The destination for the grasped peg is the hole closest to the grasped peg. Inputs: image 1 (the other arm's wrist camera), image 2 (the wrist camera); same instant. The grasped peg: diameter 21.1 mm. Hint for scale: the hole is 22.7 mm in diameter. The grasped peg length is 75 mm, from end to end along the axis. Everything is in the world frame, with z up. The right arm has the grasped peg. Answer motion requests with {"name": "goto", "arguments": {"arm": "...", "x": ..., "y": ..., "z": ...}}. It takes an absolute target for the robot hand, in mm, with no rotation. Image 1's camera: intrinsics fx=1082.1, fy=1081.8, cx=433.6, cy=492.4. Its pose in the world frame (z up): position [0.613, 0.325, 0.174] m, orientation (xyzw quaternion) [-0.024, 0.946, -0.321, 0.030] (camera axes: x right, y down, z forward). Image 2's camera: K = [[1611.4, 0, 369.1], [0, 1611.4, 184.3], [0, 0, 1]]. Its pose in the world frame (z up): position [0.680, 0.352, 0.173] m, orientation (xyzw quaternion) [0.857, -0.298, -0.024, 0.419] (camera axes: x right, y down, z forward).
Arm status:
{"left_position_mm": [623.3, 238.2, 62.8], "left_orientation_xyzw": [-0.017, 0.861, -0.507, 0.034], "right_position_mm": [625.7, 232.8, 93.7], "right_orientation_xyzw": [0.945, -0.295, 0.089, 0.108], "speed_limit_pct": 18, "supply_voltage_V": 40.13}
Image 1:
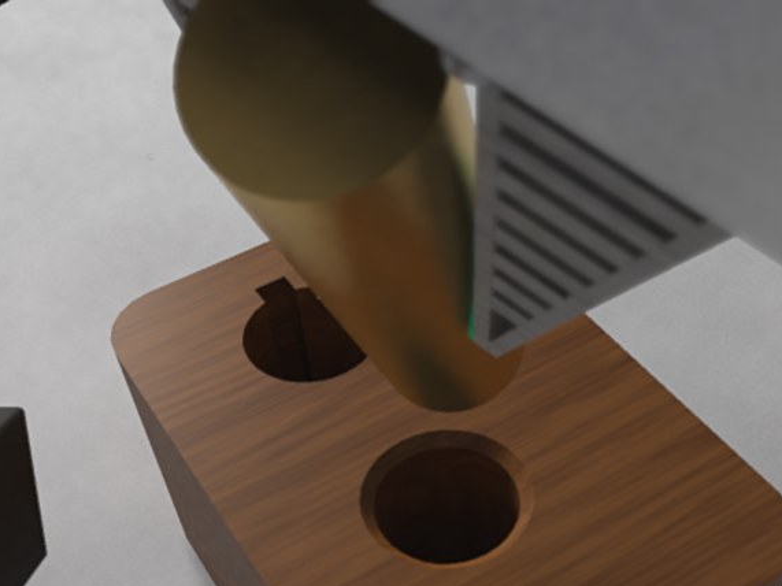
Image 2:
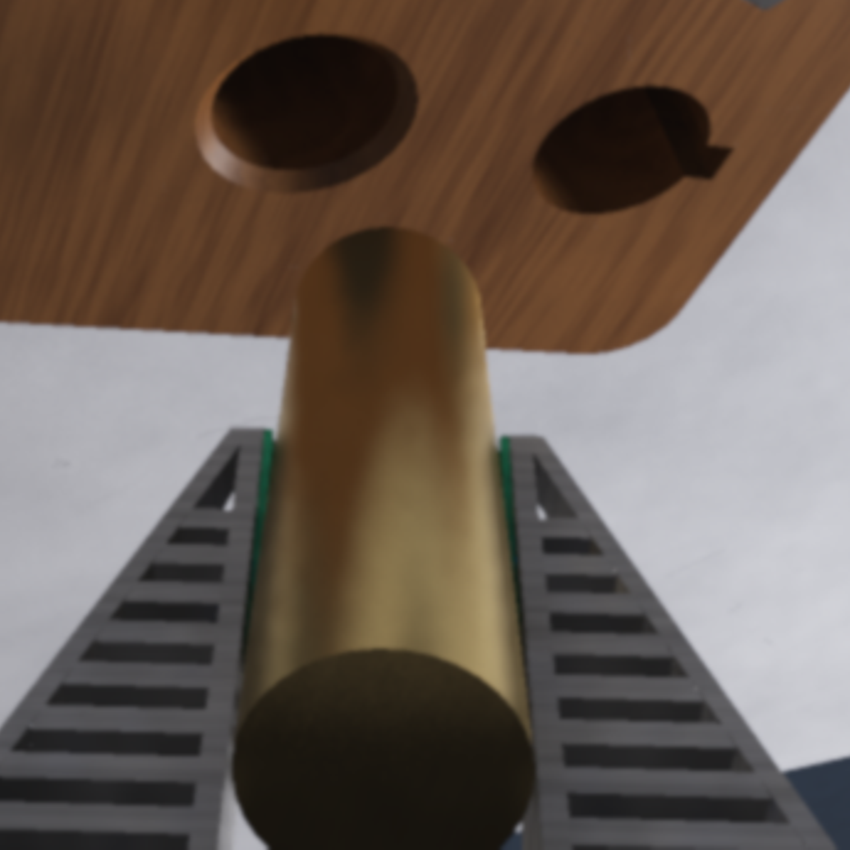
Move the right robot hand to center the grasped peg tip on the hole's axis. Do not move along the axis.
{"name": "goto", "arguments": {"arm": "right", "x": 626.6, "y": 242.1, "z": 93.7}}
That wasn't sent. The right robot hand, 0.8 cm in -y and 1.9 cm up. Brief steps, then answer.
Now at [625.7, 232.8, 93.7]
Move by [0.0, -8.0, 19.0]
x: 625.7 + 0.0 = 625.7
y: 232.8 - 8.0 = 224.8
z: 93.7 + 19.0 = 112.7
Answer: {"name": "goto", "arguments": {"arm": "right", "x": 625.7, "y": 224.8, "z": 112.7}}
